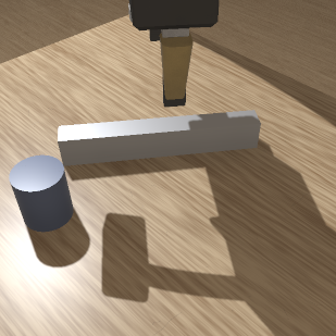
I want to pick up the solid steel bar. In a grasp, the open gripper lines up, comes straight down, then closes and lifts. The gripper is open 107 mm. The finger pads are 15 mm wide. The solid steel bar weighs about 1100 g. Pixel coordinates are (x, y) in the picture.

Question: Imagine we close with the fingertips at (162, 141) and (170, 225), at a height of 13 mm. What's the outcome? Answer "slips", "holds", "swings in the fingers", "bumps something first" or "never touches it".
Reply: bumps something first
